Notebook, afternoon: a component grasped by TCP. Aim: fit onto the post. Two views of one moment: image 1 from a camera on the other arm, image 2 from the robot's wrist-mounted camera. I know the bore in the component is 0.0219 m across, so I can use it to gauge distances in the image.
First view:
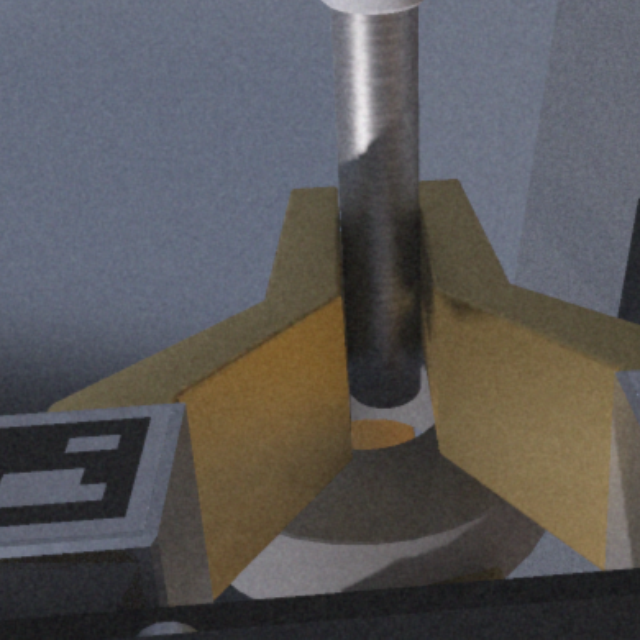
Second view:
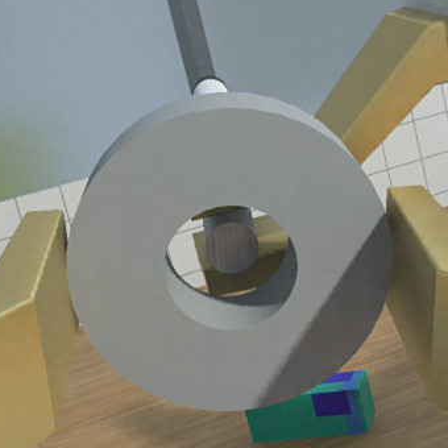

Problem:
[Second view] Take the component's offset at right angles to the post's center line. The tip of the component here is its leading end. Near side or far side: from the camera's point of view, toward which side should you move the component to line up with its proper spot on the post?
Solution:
Far side
